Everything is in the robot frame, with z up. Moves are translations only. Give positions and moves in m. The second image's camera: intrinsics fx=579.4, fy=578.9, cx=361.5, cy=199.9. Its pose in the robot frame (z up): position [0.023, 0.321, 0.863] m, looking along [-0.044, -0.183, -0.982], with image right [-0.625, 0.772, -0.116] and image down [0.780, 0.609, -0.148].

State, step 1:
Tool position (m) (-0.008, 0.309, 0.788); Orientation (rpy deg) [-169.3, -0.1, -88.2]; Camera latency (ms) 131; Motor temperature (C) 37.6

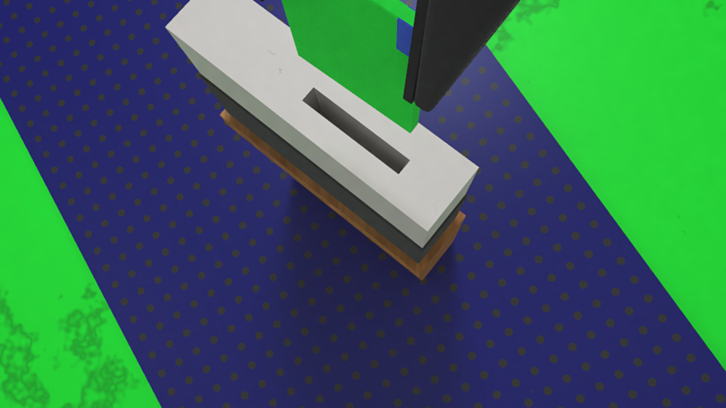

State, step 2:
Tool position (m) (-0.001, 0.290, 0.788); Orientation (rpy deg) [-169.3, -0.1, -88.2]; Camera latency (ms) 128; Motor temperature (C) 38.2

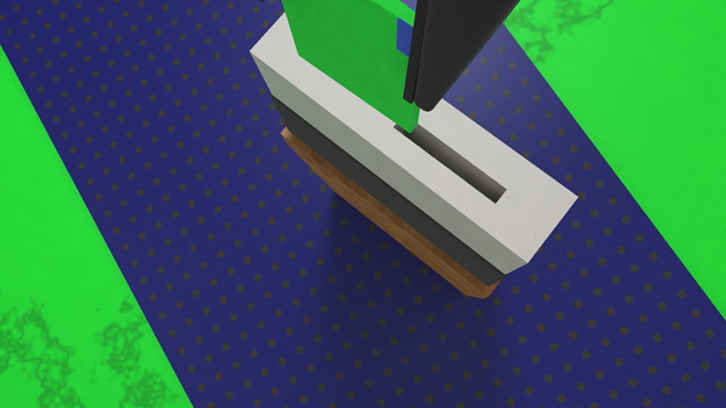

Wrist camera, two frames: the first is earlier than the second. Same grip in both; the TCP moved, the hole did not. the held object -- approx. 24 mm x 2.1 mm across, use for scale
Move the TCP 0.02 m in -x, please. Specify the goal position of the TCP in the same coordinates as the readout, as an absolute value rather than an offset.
(-0.021, 0.290, 0.788)
